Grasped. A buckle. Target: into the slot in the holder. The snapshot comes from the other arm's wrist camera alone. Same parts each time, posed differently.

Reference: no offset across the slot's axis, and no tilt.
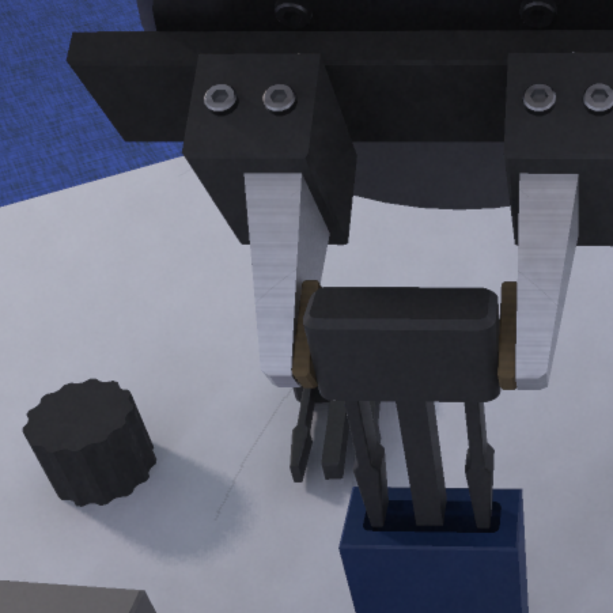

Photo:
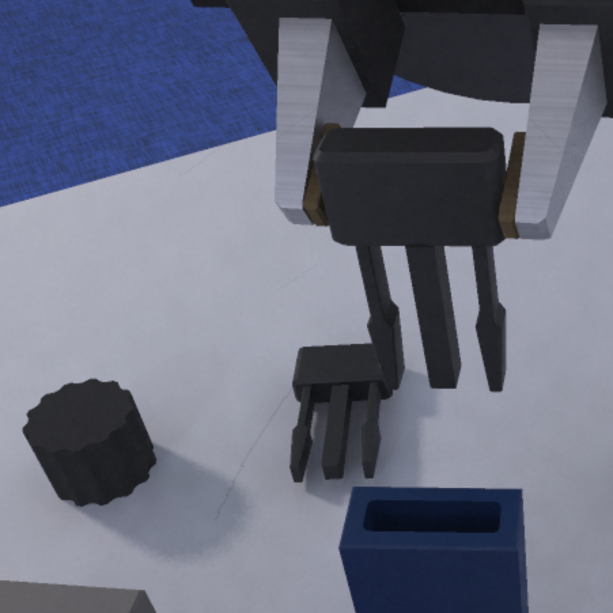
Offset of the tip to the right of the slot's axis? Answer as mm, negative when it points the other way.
5.1

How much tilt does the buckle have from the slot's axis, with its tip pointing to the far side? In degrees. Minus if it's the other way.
-1
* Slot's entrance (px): x=432, y=516

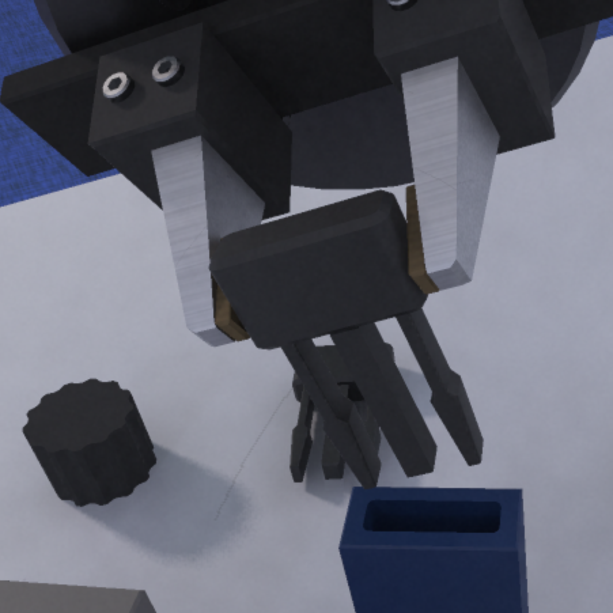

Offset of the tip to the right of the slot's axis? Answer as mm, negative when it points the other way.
-0.1

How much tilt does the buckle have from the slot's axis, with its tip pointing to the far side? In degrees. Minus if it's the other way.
-9
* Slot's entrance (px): x=432, y=516

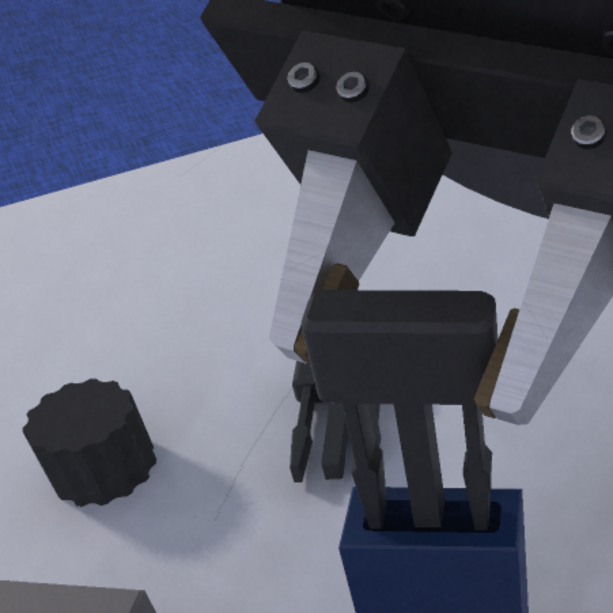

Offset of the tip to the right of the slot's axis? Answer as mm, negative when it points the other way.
-0.3

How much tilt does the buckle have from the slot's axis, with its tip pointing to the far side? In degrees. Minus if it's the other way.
0
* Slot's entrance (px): x=432, y=516

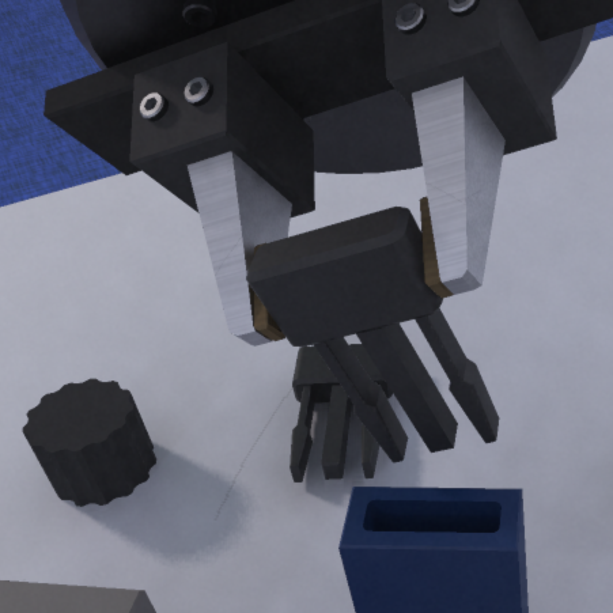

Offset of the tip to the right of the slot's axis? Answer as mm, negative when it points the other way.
3.8

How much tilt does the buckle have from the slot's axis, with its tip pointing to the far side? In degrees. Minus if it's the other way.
-4
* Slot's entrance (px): x=432, y=516

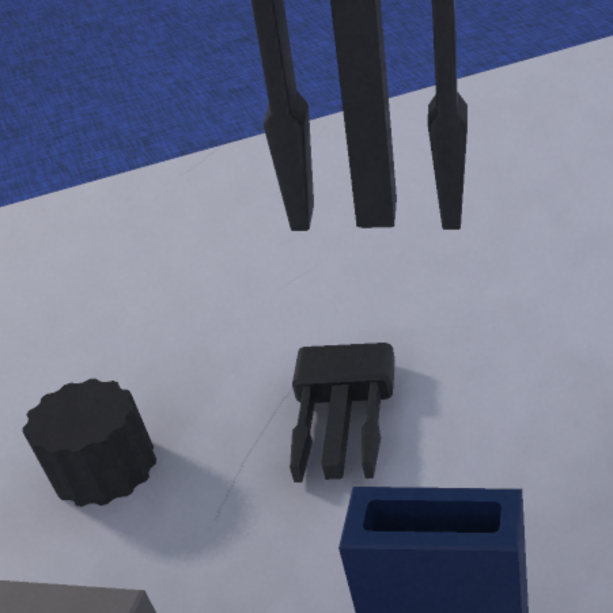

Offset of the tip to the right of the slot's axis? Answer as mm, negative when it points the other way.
-1.2

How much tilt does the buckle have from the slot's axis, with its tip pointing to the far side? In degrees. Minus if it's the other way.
1
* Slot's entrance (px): x=432, y=516

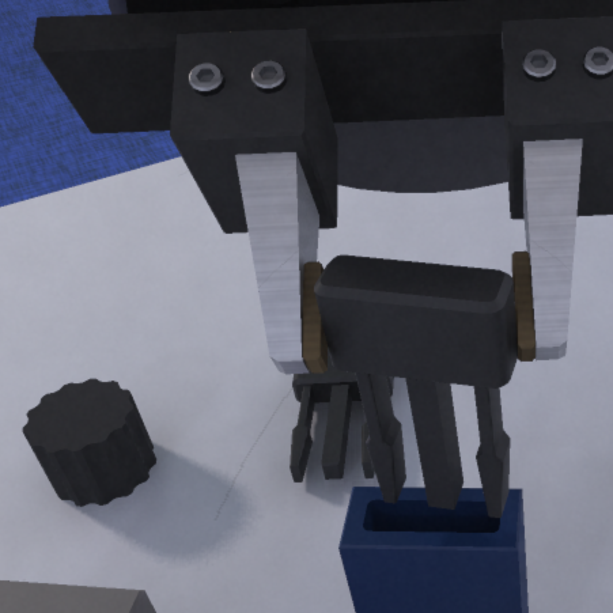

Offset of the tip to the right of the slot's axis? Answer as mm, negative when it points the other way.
2.6

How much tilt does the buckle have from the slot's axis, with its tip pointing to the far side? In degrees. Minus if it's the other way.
0
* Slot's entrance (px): x=432, y=516

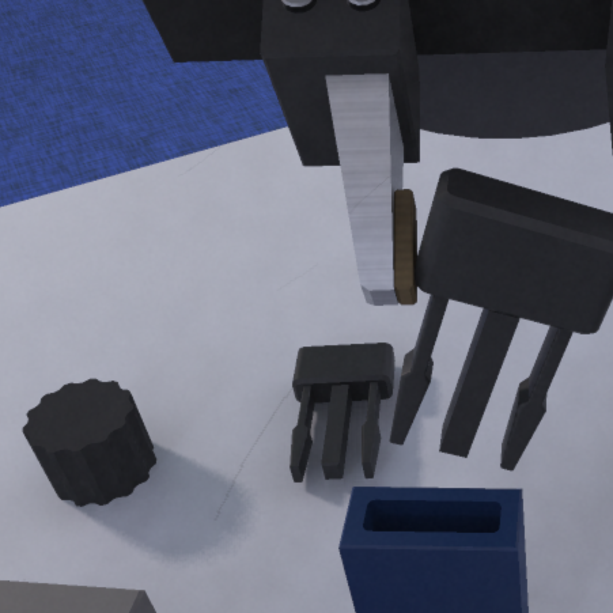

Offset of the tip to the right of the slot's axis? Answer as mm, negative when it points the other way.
4.7
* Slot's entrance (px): x=432, y=516
